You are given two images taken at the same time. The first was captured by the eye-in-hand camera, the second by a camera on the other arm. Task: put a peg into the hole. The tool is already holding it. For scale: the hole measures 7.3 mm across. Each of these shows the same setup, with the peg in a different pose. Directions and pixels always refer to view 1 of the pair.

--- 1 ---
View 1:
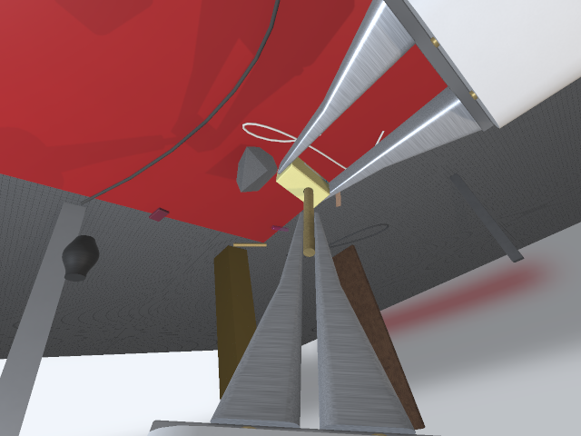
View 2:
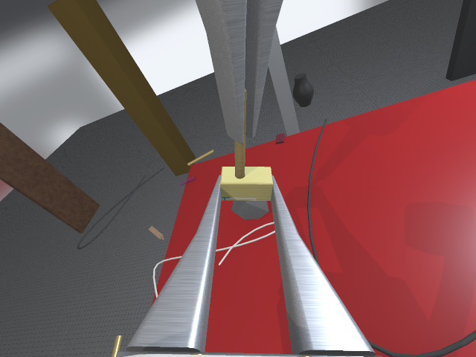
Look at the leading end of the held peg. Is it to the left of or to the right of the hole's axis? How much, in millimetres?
0.0 mm

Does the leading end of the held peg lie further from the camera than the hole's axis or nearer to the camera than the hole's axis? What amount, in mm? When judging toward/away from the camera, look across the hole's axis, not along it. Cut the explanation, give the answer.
0.1 mm nearer

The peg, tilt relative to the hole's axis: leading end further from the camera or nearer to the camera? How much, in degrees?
0 degrees

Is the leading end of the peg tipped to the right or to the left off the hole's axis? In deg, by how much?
0 degrees

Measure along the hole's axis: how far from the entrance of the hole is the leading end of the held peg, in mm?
0.1 mm

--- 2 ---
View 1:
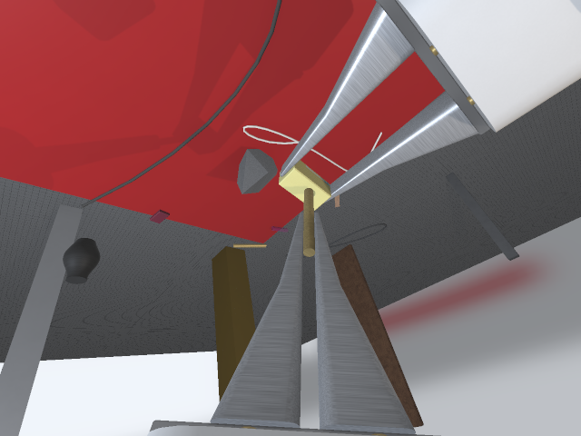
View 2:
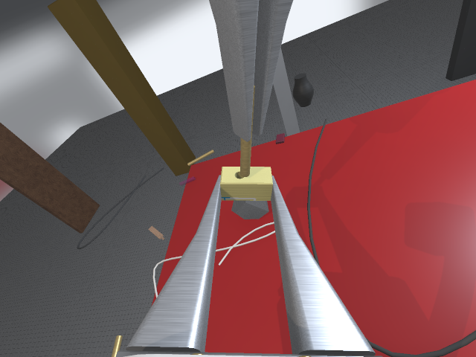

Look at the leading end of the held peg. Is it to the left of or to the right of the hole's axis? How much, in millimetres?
1.4 mm left

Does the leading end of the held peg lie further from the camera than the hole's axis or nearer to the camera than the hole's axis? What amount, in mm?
3.9 mm nearer

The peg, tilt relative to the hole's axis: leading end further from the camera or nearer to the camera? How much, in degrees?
0 degrees

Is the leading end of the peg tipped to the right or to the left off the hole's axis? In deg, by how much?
1 degree right

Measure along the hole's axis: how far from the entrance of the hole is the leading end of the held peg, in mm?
2.8 mm

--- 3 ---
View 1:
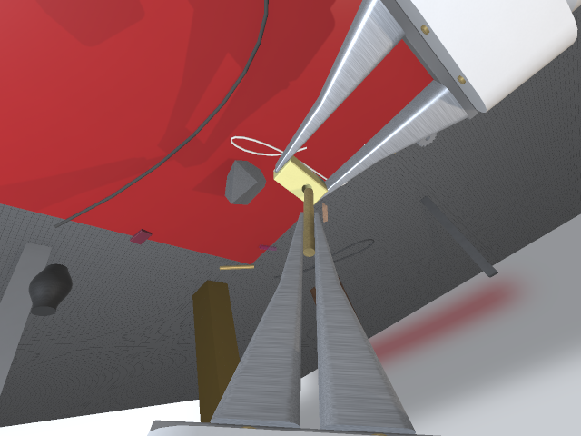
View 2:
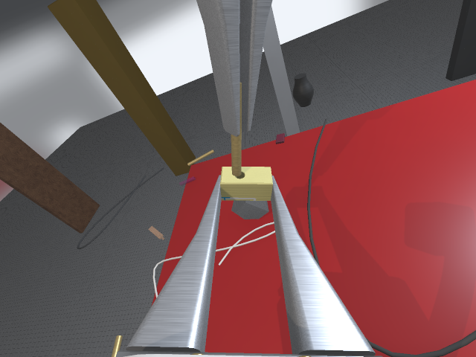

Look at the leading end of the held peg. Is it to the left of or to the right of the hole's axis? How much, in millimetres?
0.7 mm right

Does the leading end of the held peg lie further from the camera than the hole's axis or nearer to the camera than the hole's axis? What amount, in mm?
2.3 mm further

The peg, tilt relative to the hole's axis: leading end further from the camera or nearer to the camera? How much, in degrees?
5 degrees nearer

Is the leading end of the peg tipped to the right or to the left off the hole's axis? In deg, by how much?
7 degrees right

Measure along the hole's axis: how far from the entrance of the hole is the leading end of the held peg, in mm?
0.7 mm

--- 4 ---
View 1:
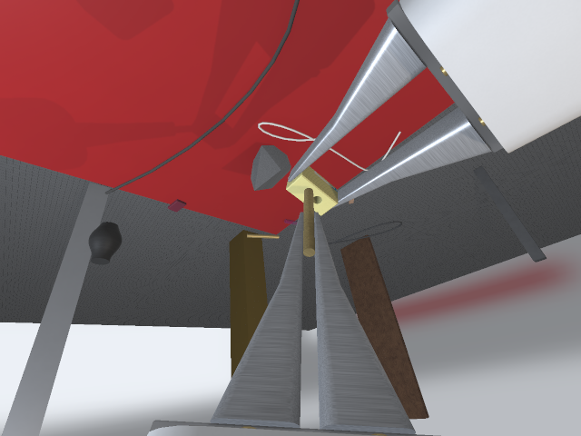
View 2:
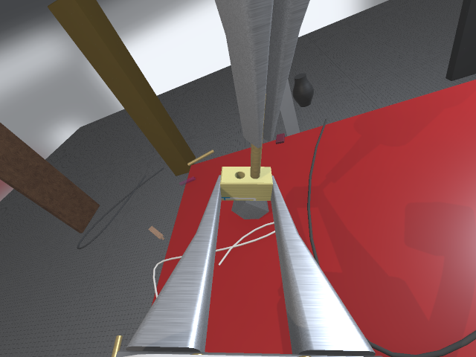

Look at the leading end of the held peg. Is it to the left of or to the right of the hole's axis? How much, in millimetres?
7.0 mm left

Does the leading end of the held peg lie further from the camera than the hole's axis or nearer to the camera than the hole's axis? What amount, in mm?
8.7 mm nearer

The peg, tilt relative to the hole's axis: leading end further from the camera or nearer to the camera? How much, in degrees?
3 degrees further

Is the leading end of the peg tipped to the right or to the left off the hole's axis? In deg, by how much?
4 degrees left

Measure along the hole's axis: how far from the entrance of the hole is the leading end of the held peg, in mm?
2.1 mm

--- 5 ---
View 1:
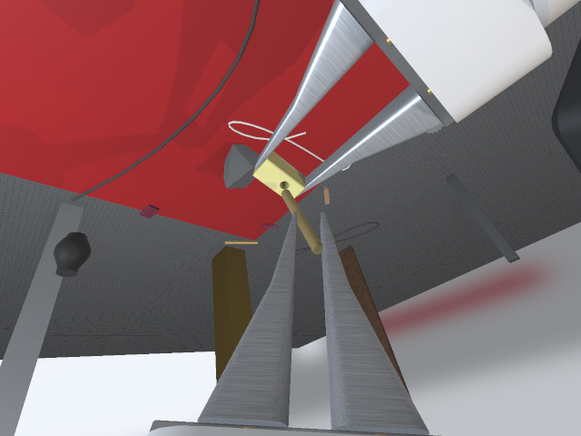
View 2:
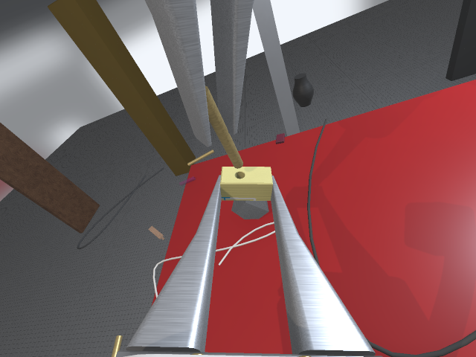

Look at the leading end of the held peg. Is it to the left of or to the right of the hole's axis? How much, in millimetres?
1.2 mm right

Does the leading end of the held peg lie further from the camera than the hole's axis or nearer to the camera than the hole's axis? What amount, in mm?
0.3 mm nearer

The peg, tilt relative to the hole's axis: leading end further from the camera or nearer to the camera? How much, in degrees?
3 degrees further

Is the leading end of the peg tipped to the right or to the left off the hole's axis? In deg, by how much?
21 degrees left

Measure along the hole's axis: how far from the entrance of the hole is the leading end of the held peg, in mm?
10.9 mm
